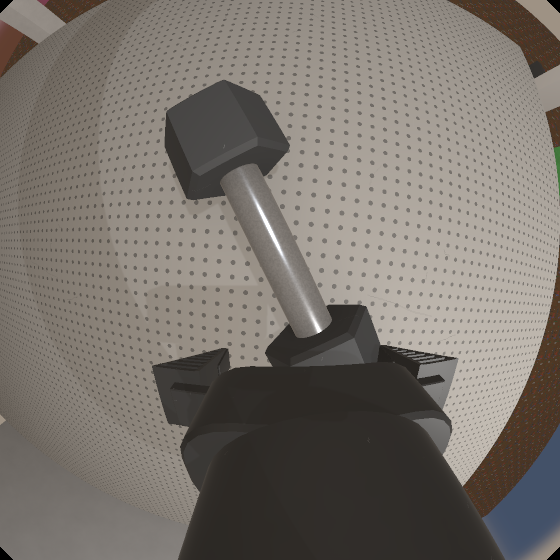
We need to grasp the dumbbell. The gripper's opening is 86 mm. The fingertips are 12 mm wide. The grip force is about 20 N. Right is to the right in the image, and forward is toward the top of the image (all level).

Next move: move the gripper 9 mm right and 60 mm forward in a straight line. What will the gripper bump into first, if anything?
Nothing
